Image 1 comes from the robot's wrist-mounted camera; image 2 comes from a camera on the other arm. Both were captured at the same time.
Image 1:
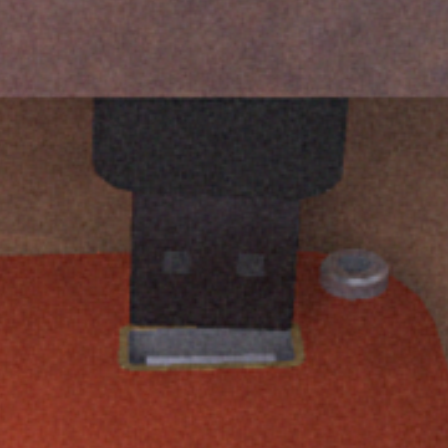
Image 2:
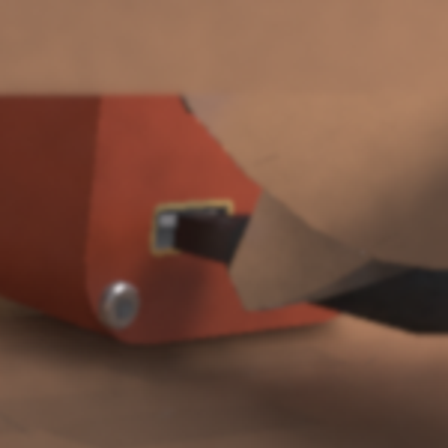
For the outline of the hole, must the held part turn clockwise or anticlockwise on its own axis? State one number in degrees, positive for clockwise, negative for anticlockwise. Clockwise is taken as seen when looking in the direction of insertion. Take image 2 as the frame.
-3

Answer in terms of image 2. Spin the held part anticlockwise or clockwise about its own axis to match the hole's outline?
Anticlockwise

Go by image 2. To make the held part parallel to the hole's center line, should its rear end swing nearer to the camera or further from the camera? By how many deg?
Further, 3°
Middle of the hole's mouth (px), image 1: (210, 345)
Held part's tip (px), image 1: (210, 313)
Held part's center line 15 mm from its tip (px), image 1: (219, 134)
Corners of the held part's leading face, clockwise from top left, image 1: (131, 294), (290, 299), (292, 333), (128, 327)
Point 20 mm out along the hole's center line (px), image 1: (210, 103)
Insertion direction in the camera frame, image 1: [0.00, 0.92, 0.40]
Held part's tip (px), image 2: (208, 230)
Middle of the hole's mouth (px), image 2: (191, 226)
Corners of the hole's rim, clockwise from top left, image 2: (157, 210), (229, 204), (225, 243), (153, 249)
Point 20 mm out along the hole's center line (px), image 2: (311, 262)
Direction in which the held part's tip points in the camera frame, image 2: [-0.63, -0.13, 0.77]
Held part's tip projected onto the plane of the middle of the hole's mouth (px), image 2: (192, 225)
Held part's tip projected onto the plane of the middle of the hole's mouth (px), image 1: (210, 346)

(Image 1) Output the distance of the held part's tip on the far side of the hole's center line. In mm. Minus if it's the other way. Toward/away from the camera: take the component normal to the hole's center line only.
-0.1
